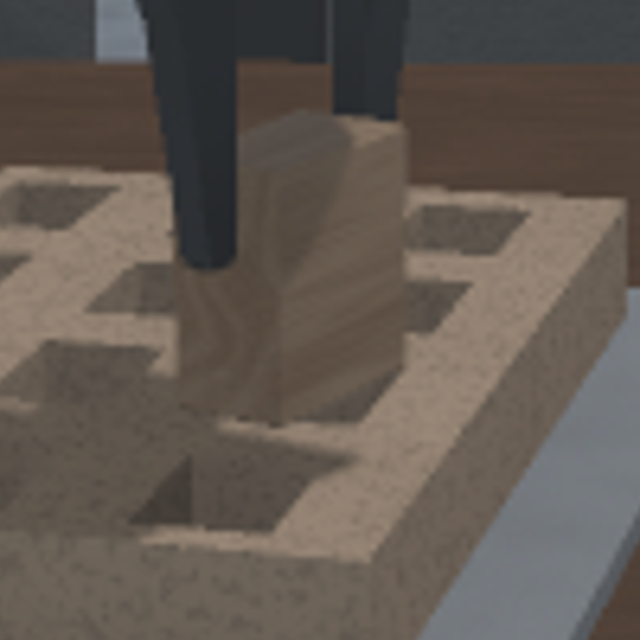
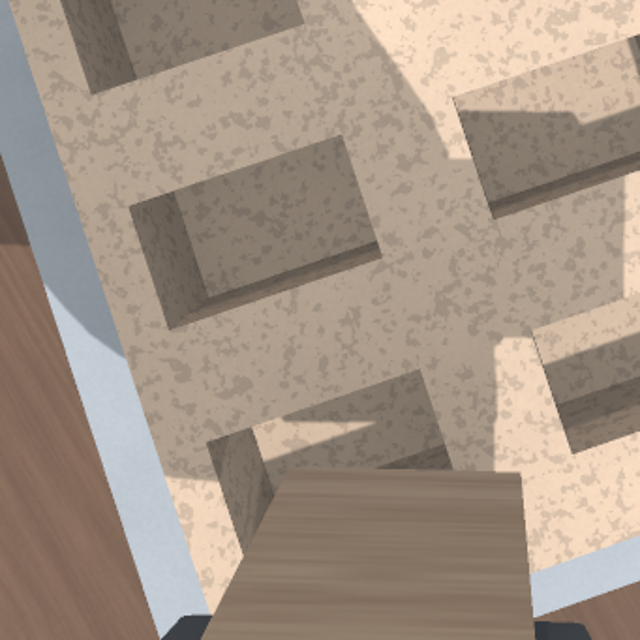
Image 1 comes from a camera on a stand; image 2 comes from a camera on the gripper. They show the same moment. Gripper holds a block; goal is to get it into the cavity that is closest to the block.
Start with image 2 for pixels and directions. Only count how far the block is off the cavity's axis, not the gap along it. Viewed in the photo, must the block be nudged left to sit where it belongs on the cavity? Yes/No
Yes
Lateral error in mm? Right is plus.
11.8 mm
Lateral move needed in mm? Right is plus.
-11.8 mm
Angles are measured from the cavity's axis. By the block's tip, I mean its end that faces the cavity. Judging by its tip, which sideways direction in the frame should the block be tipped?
Left
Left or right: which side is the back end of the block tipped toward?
Left
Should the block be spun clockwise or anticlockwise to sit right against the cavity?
anticlockwise
